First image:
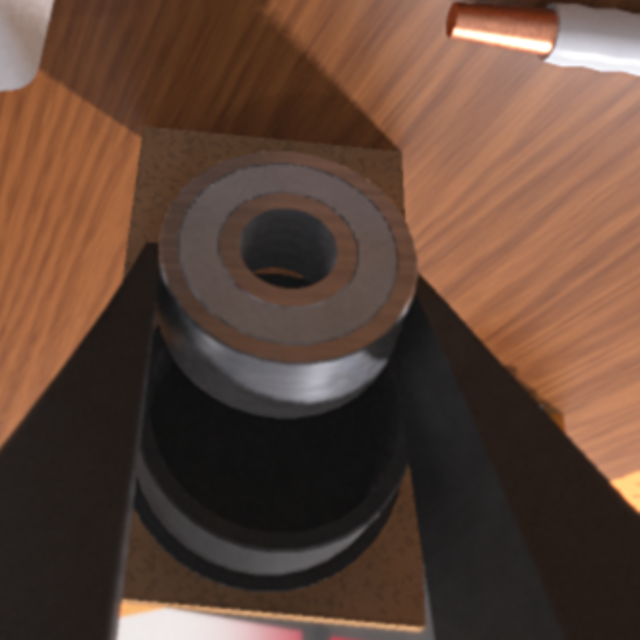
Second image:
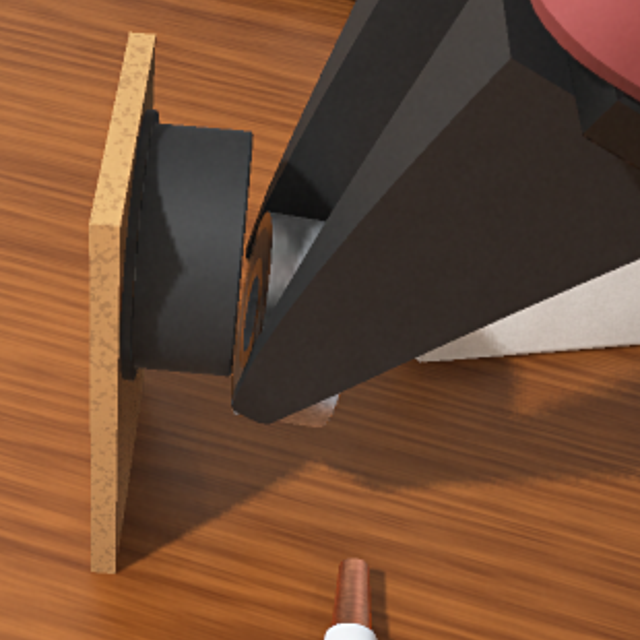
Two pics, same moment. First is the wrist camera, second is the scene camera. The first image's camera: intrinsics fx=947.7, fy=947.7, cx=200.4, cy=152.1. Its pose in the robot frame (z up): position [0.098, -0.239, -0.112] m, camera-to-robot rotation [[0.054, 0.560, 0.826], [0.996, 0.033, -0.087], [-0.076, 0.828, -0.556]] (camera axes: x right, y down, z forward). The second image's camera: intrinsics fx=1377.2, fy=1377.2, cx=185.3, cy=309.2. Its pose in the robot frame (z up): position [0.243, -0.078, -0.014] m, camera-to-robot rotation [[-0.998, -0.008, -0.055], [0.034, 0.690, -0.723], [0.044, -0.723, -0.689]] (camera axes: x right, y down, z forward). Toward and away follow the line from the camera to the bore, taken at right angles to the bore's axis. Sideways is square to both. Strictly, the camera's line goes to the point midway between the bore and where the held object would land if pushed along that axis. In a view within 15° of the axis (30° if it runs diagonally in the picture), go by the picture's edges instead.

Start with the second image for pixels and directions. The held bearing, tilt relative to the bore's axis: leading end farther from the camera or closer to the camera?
closer

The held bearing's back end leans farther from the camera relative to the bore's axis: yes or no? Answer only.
yes

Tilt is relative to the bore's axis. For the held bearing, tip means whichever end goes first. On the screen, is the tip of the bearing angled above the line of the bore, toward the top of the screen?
Yes

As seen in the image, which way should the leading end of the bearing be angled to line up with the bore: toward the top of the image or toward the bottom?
bottom

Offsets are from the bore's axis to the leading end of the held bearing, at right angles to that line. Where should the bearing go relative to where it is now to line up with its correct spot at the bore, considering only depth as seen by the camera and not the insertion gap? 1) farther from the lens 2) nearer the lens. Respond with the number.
2
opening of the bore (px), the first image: (274, 400)
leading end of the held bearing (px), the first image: (277, 305)
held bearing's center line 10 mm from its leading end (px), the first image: (284, 265)
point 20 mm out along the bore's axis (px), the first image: (296, 343)
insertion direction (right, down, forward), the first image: [-0.06, 0.55, 0.83]
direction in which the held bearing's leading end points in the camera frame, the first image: [-0.04, 0.65, 0.76]
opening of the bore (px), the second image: (242, 254)
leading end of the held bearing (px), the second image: (250, 313)
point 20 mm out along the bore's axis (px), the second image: (370, 265)
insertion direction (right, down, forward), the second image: [-1.00, -0.09, 0.03]
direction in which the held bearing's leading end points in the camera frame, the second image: [-0.98, -0.16, -0.08]
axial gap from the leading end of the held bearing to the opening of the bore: 2.3 mm
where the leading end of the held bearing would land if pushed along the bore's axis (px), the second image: (236, 312)
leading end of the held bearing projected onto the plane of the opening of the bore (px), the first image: (275, 312)

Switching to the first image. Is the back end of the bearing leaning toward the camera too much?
No

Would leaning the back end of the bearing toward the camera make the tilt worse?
No
